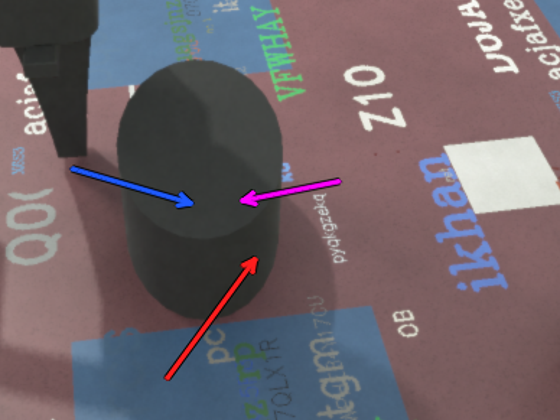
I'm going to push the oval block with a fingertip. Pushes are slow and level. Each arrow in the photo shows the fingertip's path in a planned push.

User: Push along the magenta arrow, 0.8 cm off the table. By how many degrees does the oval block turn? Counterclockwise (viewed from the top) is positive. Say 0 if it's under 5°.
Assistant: 0
